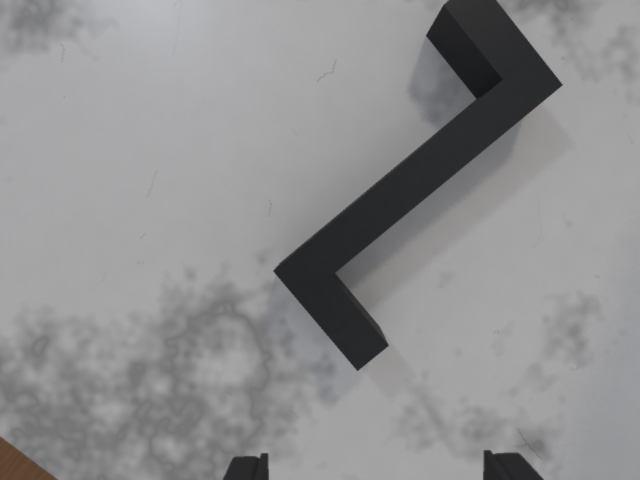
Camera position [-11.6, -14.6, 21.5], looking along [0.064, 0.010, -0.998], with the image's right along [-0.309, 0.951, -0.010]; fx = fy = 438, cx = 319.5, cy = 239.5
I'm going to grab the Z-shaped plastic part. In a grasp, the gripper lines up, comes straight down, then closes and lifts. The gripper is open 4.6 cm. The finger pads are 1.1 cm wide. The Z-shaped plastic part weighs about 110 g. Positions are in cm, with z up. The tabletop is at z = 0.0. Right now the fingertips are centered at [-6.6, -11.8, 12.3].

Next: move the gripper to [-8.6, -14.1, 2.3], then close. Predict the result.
It's held firmly, and lifts cleanly.
